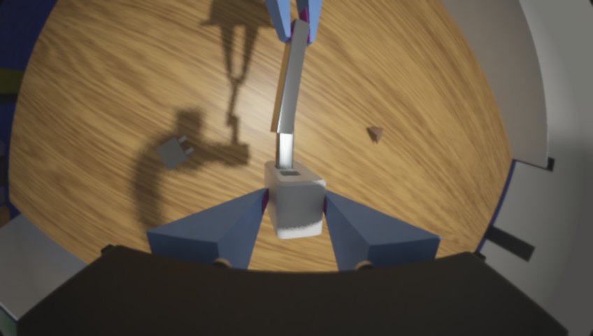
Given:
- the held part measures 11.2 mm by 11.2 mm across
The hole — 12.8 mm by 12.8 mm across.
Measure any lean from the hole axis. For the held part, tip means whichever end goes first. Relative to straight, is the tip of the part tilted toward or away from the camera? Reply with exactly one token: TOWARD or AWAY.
TOWARD
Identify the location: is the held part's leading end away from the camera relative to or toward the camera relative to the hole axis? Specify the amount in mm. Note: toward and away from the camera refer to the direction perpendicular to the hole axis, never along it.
Hard to tell from this view: somewhere between 6 mm toward and 6 mm away. I'd look again from closer, or from another side.
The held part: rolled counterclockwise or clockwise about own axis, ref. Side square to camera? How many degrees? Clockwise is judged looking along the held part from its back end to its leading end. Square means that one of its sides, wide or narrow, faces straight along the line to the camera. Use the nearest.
23.6° counterclockwise
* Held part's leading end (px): (281, 133)
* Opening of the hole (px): (289, 173)
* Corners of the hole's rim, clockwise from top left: (278, 171), (296, 170), (302, 175), (282, 176)
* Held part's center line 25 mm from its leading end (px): (287, 94)
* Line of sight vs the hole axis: 75.5°
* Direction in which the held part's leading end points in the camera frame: [-0.15, 0.98, 0.10]
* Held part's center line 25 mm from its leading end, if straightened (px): (282, 93)
